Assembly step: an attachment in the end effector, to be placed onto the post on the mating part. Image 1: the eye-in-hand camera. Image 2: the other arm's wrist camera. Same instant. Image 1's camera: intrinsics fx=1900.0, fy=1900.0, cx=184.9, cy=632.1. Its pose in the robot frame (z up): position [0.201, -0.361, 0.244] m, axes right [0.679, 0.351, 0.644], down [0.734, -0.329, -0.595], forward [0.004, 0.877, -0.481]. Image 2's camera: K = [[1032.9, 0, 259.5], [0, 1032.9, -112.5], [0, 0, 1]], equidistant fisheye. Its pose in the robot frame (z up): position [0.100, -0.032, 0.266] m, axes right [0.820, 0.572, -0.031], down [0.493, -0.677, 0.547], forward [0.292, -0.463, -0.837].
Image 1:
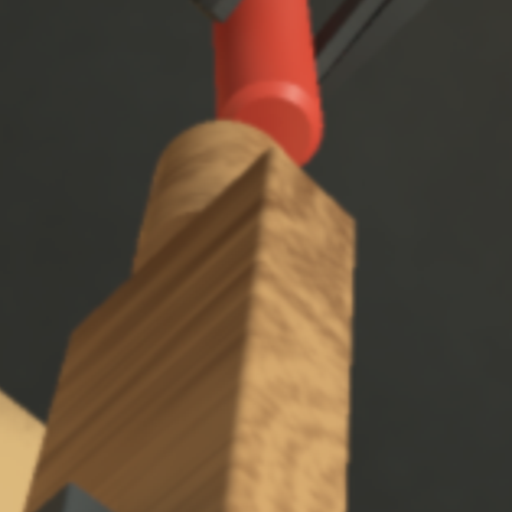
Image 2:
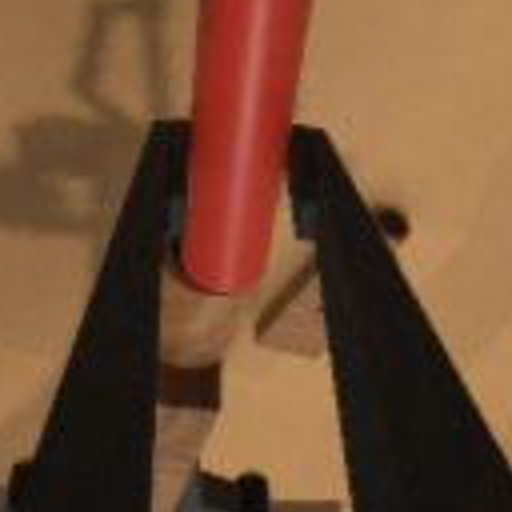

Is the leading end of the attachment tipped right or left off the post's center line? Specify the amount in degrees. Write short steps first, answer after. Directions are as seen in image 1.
Leading end at (224, 188)
50 mm back along its center line: (189, 401)
If it were straight, that would be at (236, 439)
The difference has a component of 43.2 px left
At about 10.17 px/mm, that's 43.2 / 10.17 = 4.2 mm
Its rear end leans asin(4.2 / 50) = 5° that way, so its leading end points right
Final answer: 5° right
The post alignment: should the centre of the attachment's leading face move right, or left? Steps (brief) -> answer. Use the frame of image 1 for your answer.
Leading end at (224, 188), post at (270, 134)
Gap along the axis ≈ 6.4 mm
Pushed straight on, it lands at (223, 162)
Its miss has a component of 48.4 px left
Scale that way ≈ 8.32 px/mm
Offset = 48.4 / 8.32 = 5.8 mm
Final answer: Right
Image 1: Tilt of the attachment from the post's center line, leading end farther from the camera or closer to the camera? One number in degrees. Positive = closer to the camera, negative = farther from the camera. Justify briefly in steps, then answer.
Leading end at (224, 188)
50 mm back along its center line: (189, 401)
If it were straight, that would be at (236, 439)
The difference has a component of 38.3 px closer to the camera
At about 8.31 px/mm, that's 38.3 / 8.31 = 4.6 mm
Its rear end leans asin(4.6 / 50) = 5° that way, so its leading end points farther from the camera
Final answer: -5
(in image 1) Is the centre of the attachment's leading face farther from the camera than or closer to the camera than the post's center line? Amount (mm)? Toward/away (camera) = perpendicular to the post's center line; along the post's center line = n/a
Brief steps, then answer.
Image 1: leading end at (224, 188), post at (270, 134)
Image 2: leading end at (211, 249), post at (224, 261)
Let g be the gap along the axis, d the offset away from image 1's camera, and s the offset to the right in image 1
s ≈ -5.8 mm
In image 1 it looks 5.6 mm out along the axis: 0.46 g + 0.89 d + 0.02 s = 5.6
In image 2 it looks -1.6 mm out along the axis: 0.56 g - 0.61 d + 0.56 s = -1.6
Solving: g = 6.4 mm, d = 3.1 mm
Final answer: 3.1 mm farther
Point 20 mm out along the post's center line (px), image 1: (277, 219)
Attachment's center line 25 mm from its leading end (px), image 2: (185, 327)
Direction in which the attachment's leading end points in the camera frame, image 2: [0.22, -0.80, -0.57]
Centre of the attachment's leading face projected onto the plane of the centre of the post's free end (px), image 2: (213, 225)
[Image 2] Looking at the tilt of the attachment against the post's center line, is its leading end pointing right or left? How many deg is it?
7° right
